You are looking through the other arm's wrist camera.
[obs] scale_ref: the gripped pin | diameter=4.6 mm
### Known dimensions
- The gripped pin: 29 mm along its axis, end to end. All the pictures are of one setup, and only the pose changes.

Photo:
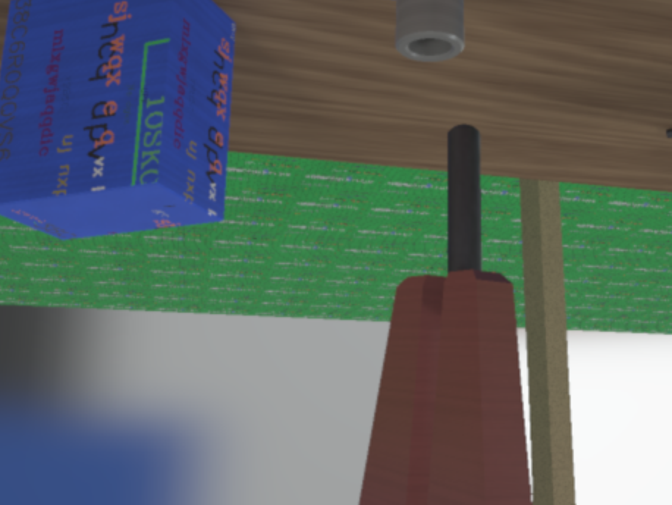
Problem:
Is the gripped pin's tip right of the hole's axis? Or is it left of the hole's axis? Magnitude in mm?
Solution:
right, 4.9 mm

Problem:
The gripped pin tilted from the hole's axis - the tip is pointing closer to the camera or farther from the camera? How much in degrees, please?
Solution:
farther, 7°

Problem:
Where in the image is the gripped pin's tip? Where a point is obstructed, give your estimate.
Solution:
(463, 129)

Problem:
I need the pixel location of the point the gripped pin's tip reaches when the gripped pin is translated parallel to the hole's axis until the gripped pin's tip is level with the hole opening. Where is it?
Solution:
(463, 40)

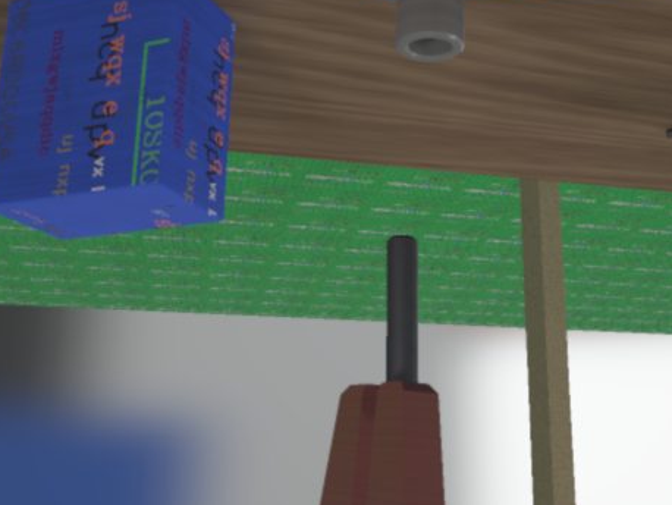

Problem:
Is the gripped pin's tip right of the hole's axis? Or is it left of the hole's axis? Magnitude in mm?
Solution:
left, 4.0 mm

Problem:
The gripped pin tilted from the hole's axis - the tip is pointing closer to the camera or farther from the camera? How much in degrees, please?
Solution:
farther, 1°

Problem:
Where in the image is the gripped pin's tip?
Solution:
(402, 237)

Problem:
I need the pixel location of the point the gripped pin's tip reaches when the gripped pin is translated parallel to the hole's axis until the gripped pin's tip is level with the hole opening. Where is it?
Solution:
(403, 66)

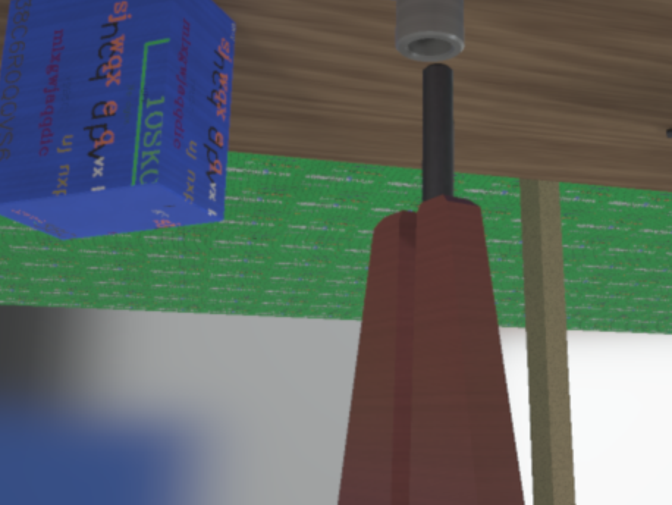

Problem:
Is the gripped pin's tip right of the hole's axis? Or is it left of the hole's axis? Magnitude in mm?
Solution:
right, 1.2 mm

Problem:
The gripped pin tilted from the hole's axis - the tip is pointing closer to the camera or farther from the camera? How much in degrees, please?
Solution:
0°

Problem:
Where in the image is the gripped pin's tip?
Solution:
(437, 67)

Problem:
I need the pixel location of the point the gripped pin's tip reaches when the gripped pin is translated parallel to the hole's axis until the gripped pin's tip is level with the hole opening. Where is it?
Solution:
(437, 51)

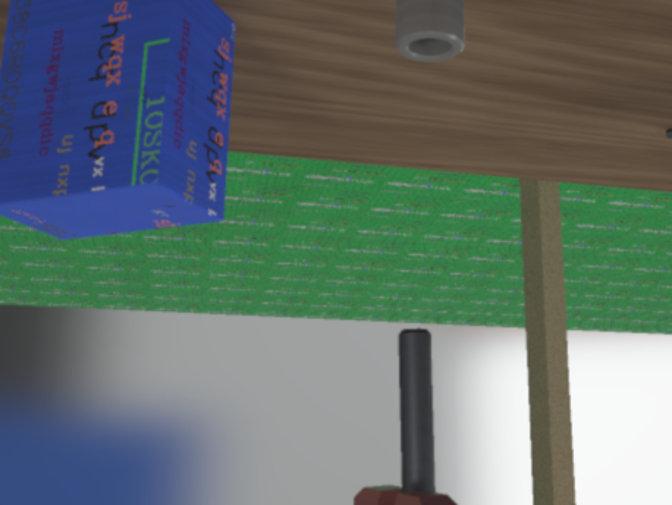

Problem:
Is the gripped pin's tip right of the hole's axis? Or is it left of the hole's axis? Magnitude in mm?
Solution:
left, 2.2 mm

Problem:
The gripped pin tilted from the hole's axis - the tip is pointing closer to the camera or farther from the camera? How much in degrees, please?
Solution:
closer, 2°

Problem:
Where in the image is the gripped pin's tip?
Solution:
(414, 329)

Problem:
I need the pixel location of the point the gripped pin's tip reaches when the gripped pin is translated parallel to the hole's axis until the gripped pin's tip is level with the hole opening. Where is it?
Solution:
(415, 54)

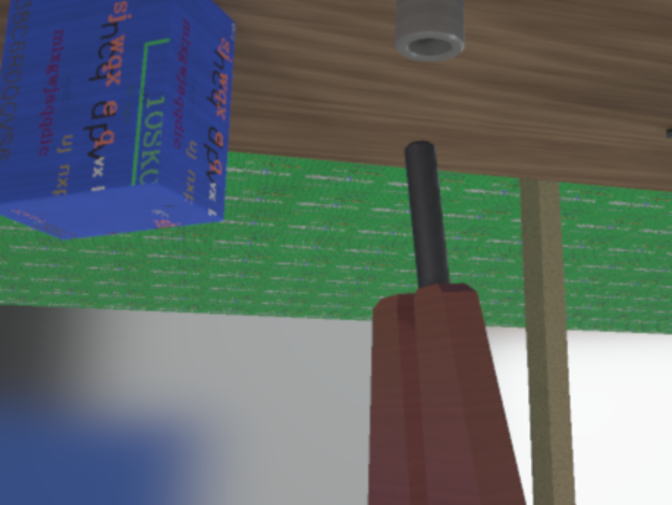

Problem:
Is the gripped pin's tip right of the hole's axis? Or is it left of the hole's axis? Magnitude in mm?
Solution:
left, 1.6 mm

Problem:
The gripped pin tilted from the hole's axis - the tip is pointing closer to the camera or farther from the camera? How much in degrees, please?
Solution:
farther, 1°

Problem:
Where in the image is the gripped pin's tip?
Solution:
(419, 144)

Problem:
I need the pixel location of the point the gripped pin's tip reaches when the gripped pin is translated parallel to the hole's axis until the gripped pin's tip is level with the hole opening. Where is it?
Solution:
(419, 53)
